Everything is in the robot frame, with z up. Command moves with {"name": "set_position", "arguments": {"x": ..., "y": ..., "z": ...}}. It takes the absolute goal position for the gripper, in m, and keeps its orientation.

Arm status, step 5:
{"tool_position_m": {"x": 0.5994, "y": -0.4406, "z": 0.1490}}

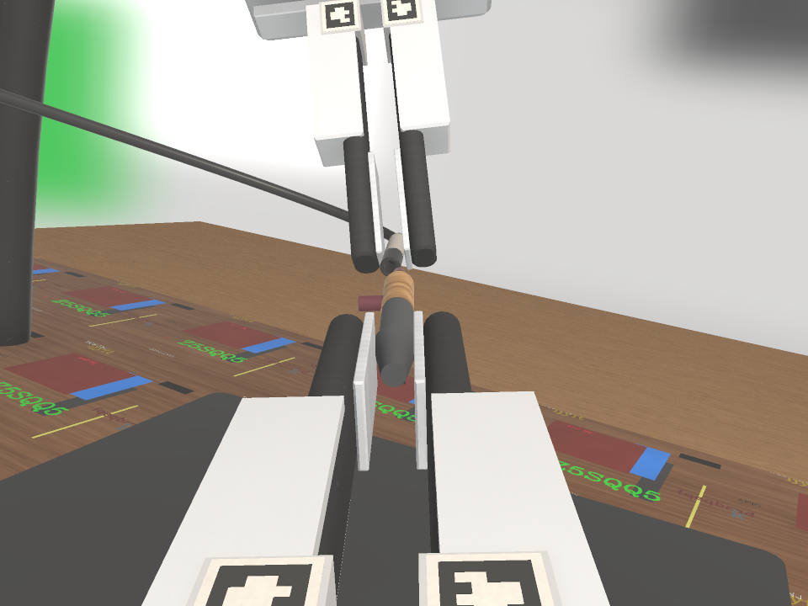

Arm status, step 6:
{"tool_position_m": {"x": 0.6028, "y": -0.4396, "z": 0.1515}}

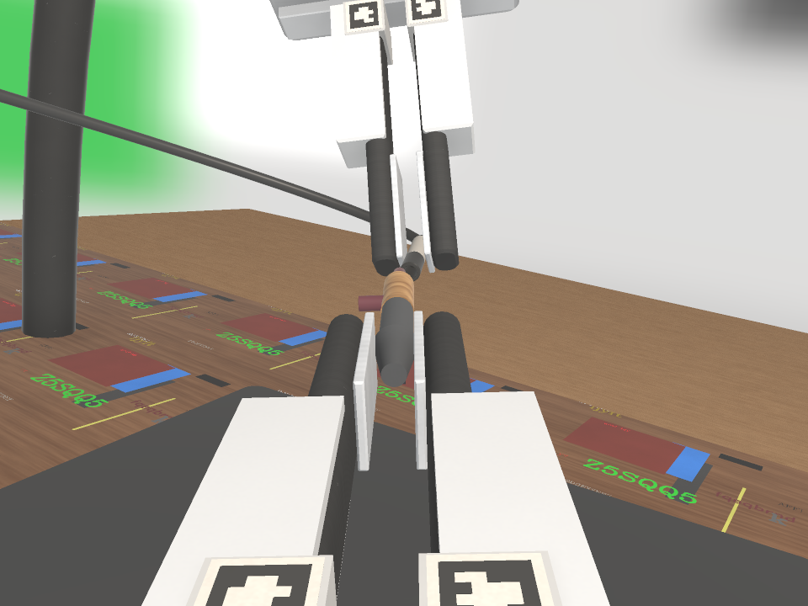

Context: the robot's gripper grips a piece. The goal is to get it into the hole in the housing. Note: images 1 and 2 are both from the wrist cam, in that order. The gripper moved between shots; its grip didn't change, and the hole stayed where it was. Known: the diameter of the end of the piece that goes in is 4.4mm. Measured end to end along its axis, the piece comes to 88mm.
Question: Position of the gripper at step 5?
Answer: {"x": 0.5994, "y": -0.4406, "z": 0.1490}
